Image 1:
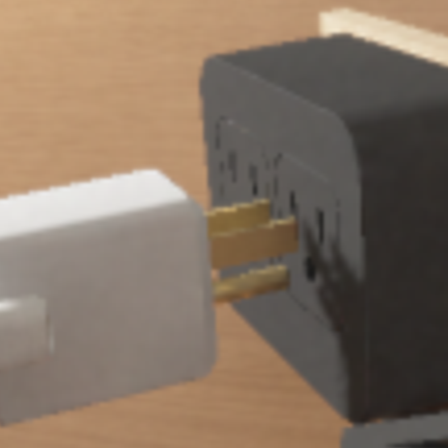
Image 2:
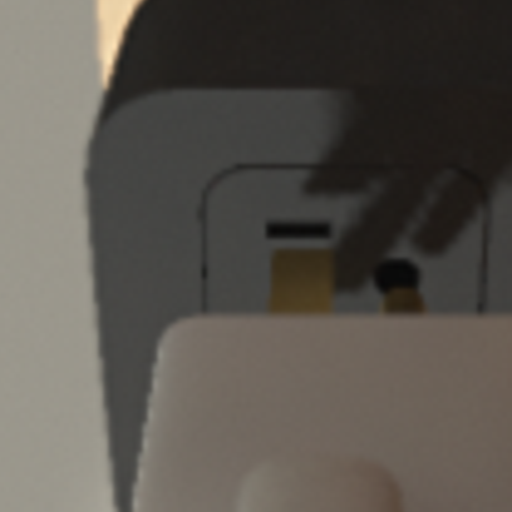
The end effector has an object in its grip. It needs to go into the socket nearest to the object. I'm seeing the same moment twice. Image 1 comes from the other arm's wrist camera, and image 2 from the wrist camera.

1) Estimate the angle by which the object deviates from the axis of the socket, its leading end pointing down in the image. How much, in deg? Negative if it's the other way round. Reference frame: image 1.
0
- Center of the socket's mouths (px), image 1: (308, 242)
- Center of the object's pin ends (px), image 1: (285, 249)
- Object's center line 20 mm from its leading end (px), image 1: (189, 270)
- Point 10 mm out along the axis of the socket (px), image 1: (260, 252)
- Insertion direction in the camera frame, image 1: [0.95, -0.22, 0.20]
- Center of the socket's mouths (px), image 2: (344, 278)
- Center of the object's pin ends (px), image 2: (349, 303)
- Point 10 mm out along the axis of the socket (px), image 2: (346, 330)
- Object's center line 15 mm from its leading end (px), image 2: (351, 385)
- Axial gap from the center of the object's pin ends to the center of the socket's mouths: 5 mm
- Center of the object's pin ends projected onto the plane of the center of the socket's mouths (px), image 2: (348, 278)
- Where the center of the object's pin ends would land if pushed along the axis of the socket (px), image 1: (308, 243)
